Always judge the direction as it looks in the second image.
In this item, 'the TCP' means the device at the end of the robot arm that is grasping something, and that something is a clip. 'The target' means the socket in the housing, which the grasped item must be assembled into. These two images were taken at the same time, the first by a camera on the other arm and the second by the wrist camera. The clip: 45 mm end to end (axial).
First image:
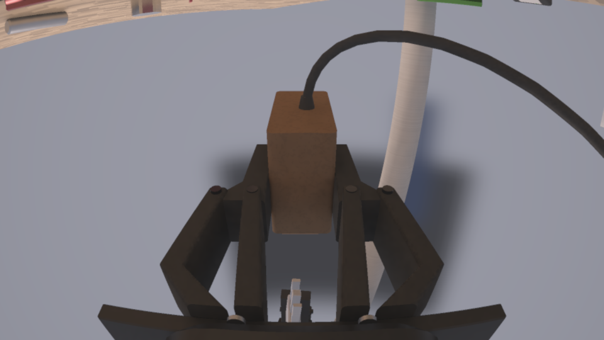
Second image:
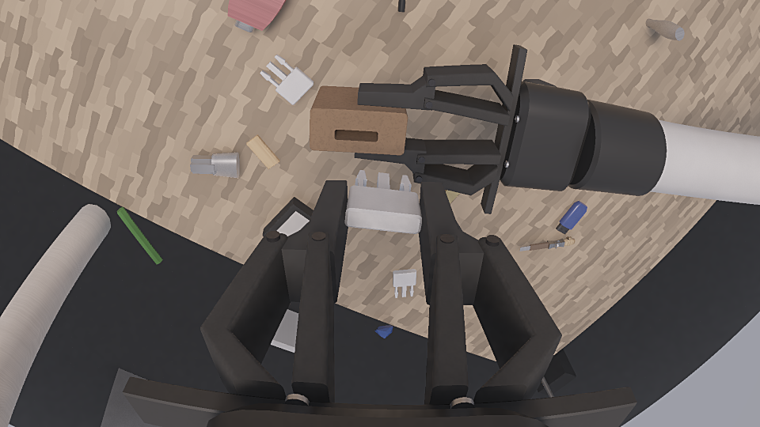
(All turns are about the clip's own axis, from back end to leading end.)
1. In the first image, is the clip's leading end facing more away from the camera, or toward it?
toward

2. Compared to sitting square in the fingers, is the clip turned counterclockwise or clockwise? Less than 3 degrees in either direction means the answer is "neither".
clockwise

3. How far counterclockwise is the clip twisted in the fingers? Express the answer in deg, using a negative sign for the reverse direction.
-6
